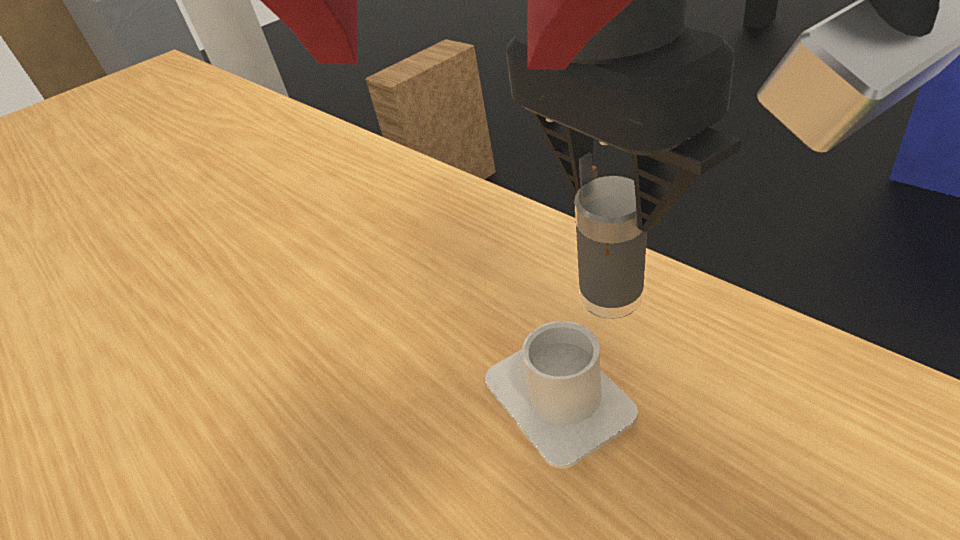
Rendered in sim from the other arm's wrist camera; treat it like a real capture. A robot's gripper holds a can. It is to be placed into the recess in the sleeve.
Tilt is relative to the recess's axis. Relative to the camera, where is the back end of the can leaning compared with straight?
Toward the camera
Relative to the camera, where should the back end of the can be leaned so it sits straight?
Away from the camera
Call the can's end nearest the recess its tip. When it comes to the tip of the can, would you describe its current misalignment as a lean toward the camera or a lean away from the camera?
Away
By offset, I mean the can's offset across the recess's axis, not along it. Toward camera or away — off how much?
22.4 mm away from the camera.
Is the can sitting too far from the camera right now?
Yes
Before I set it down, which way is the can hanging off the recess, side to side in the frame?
Right
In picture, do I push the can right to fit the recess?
No
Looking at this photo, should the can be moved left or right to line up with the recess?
It should be moved left.
